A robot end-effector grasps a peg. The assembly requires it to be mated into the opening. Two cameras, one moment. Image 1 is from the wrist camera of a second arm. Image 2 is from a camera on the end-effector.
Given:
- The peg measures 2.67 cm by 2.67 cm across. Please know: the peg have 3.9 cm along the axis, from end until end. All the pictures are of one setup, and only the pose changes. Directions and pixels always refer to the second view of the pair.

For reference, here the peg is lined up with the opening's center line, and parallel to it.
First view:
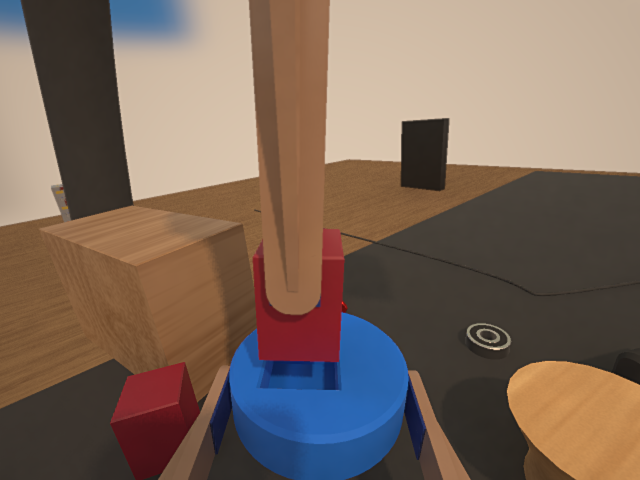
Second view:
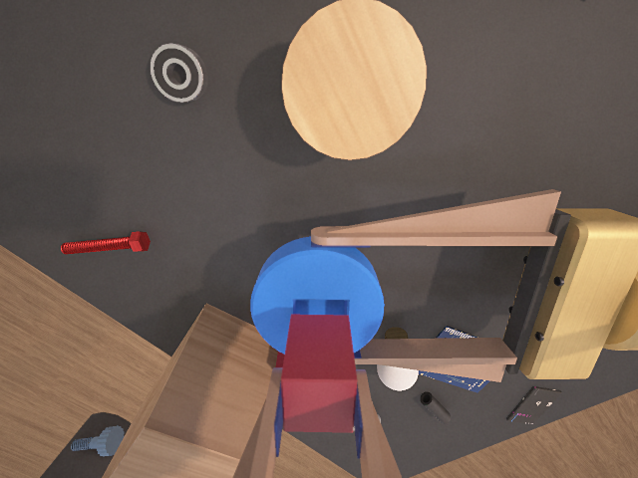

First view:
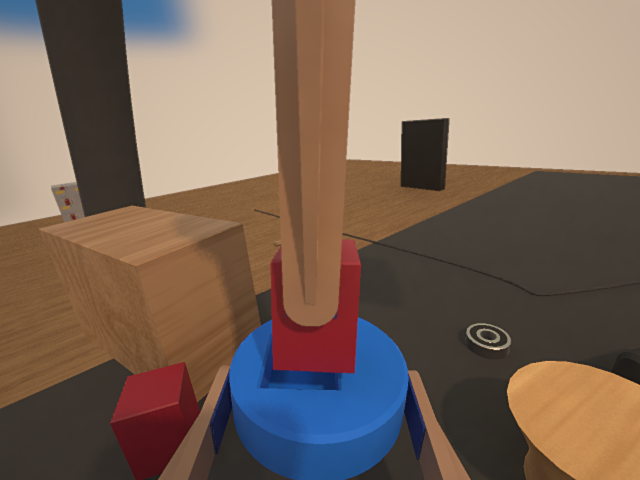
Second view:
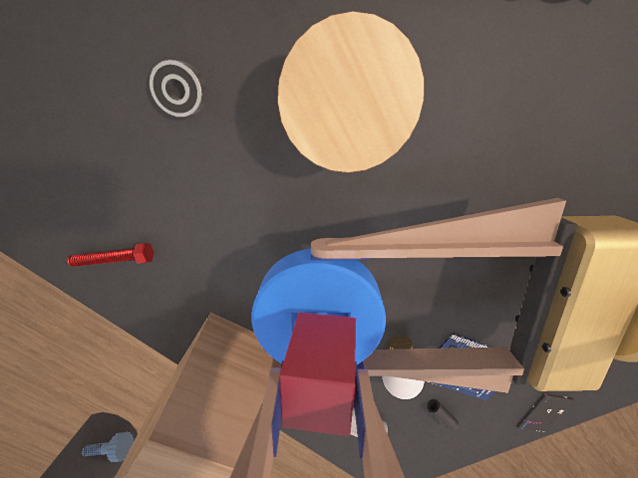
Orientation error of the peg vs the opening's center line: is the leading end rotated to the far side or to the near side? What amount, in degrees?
0°
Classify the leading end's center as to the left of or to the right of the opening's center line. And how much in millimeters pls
2.6 mm right
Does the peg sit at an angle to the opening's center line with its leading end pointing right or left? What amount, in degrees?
5° right
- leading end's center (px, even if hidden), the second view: (326, 337)
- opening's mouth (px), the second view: (321, 335)
